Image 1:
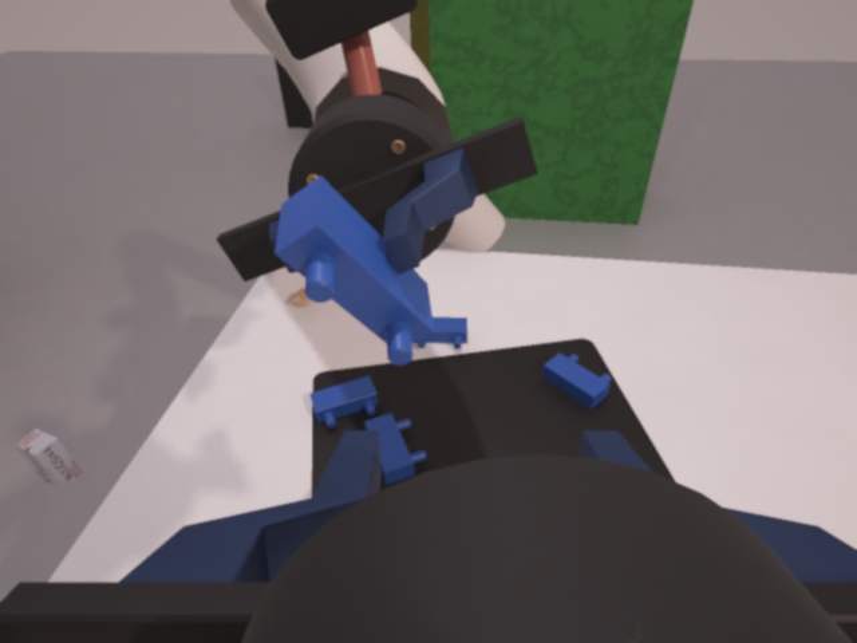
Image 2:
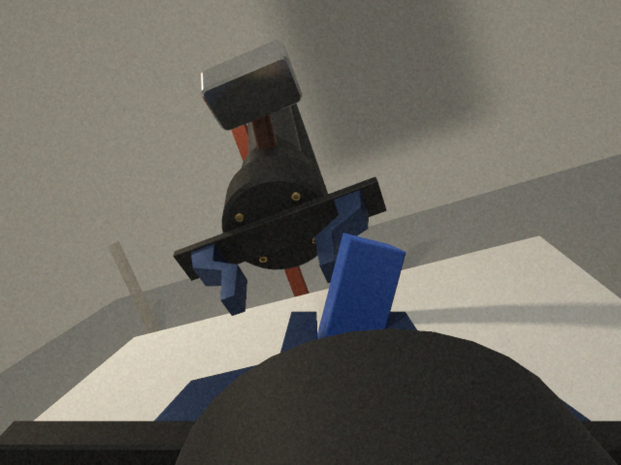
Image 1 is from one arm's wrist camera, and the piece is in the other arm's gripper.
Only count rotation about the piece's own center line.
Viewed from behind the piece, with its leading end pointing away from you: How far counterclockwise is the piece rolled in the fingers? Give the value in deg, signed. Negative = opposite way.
-14

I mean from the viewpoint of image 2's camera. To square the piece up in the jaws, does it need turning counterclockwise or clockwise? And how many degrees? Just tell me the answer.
Counterclockwise, 14 degrees
